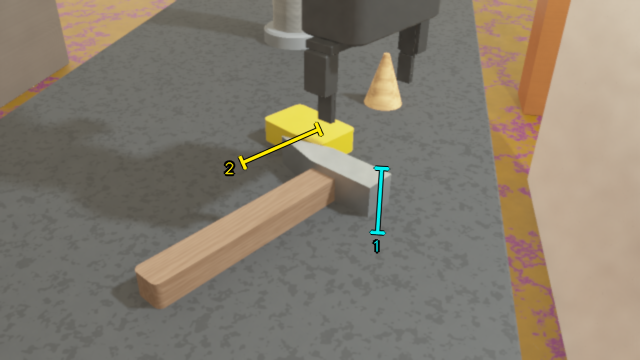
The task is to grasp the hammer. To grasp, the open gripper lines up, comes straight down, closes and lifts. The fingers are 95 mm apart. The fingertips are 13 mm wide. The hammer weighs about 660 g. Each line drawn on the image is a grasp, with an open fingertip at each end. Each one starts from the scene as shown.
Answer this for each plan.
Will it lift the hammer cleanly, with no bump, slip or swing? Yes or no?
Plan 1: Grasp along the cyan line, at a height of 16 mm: No
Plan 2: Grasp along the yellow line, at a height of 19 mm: No
